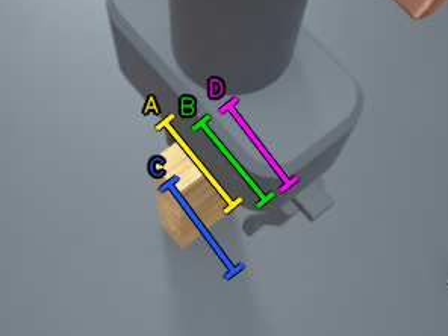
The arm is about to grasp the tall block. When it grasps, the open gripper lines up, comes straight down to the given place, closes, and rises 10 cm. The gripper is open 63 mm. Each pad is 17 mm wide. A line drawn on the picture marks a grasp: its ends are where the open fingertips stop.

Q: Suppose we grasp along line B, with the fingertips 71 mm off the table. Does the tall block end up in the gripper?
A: Yes
